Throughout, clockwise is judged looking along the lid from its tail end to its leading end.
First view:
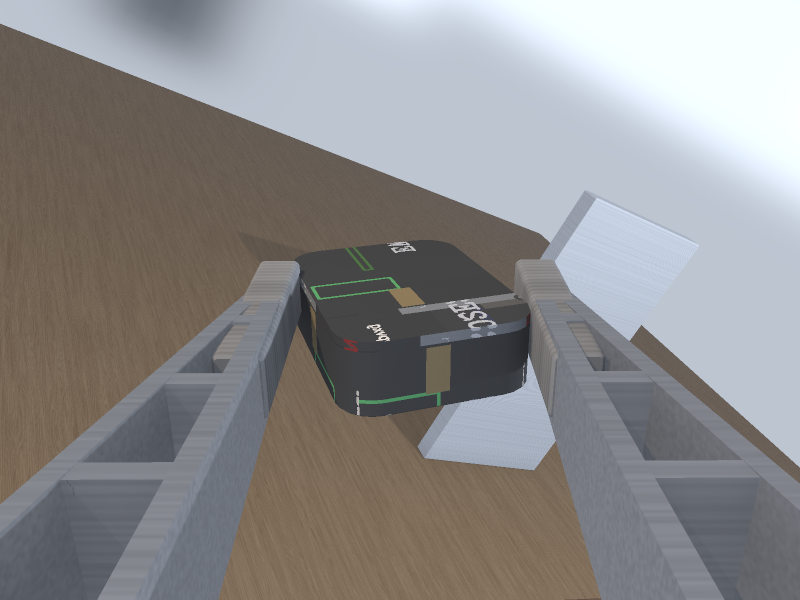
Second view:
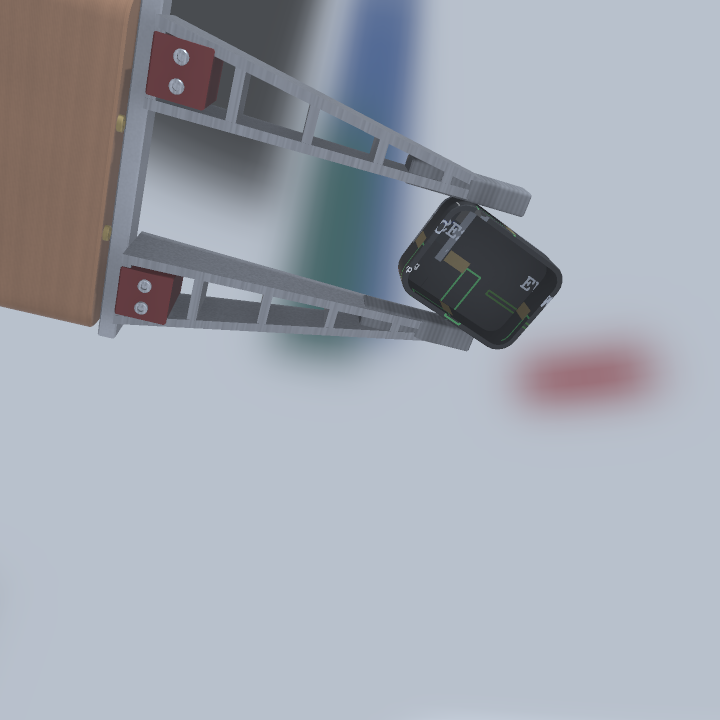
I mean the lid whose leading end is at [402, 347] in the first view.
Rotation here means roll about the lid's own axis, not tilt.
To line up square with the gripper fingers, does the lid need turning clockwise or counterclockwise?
Clockwise
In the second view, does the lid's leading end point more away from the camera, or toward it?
Toward
